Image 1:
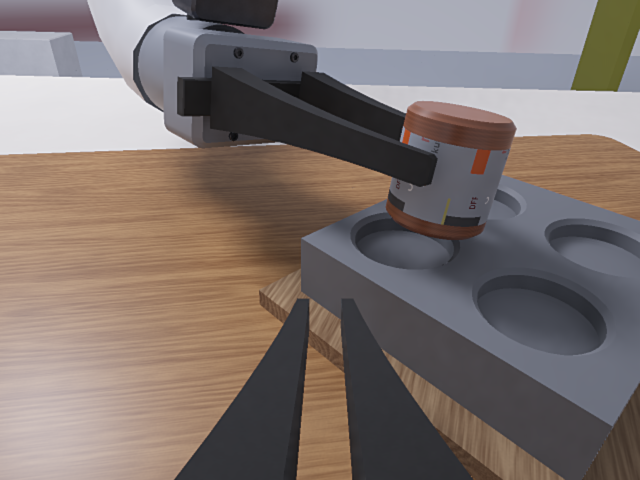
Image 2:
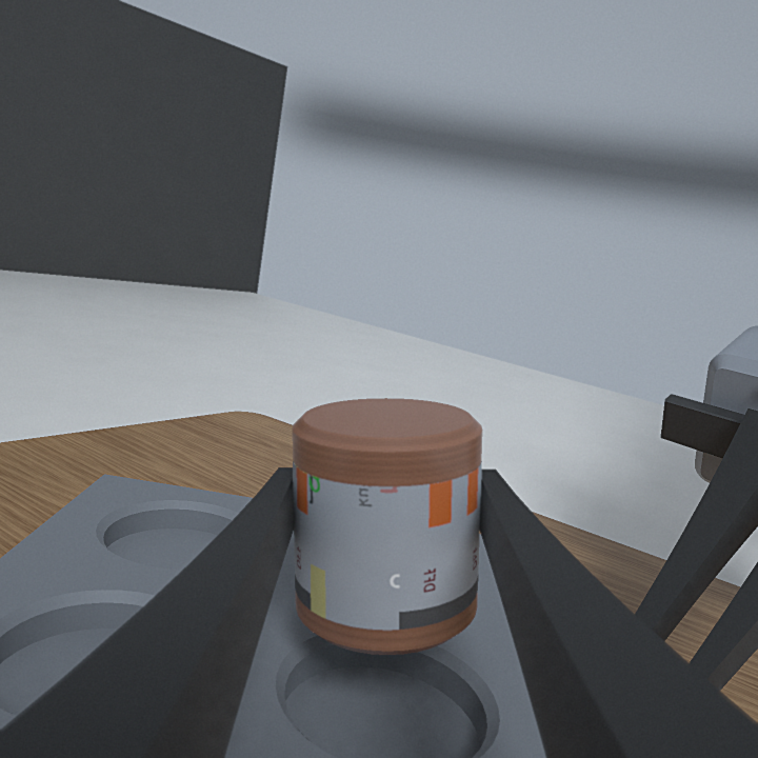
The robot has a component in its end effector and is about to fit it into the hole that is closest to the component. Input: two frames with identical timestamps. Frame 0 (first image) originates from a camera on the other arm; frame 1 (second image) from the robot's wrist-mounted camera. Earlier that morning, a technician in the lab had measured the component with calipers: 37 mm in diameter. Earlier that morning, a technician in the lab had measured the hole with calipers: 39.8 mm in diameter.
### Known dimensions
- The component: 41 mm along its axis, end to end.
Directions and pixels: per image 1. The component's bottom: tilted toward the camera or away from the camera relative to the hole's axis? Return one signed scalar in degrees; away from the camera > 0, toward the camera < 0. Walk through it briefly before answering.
If it were straight, the component would be seen about 62° from end-on
It's seen about 70° from end-on
Its rear end leans 70 - 62 = 8° away from the camera, so its bottom points toward the camera
Answer: -8
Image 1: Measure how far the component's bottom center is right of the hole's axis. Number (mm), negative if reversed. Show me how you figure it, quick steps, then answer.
Bottom at [432, 220], hole at [404, 237]
Gap along the axis ≈ 11.5 mm
Pushed straight in, it lands at [428, 246]
Its miss has a component of 24.8 px right
Scale that way ≈ 2.57 px/mm
Offset = 24.8 / 2.57 = 9.6 mm
Answer: 9.6
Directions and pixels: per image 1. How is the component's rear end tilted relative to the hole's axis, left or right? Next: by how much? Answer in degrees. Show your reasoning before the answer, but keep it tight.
Bottom at [432, 220]
30 mm back along its center line: [453, 142]
If it were straight, that would be at [446, 144]
The difference has a component of 7.9 px right
At about 2.96 px/mm, that's 7.9 / 2.96 = 2.7 mm
Its rear end leans asin(2.7 / 30) = 5° that way, so its bottom points left
Answer: Right, 5 degrees
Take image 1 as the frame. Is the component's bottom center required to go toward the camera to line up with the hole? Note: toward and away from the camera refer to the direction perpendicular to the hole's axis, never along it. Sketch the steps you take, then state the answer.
Image 1: bottom at [432, 220], hole at [404, 237]
Image 2: bottom at [386, 609], hole at [388, 690]
Let g be the gap along the axis, d the offset away from image 1's camera, and s the offset to the right in image 1
s ≈ 9.7 mm
In image 1 it looks 8.0 mm out along the axis: 0.86 g + 0.51 d - 0.02 s = 8.0
In image 2 it looks 14.9 mm out along the axis: 0.83 g - 0.35 d + 0.43 s = 14.9
Solving: g = 11.5 mm, d = -3.3 mm
Answer: No
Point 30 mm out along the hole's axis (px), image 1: [414, 168]
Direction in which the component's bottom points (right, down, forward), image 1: [-0.14, 0.89, 0.43]
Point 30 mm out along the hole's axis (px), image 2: [414, 548]
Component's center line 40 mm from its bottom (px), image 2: [387, 420]
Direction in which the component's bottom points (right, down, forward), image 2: [0.00, 0.98, 0.18]
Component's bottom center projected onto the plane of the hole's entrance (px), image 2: [377, 659]
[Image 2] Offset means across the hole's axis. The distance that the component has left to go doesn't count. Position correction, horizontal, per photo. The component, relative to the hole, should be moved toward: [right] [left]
Right
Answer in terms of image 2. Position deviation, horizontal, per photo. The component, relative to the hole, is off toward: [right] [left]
Left
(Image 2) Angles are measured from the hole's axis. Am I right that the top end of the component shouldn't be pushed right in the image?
No
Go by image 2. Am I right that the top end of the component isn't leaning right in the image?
Yes
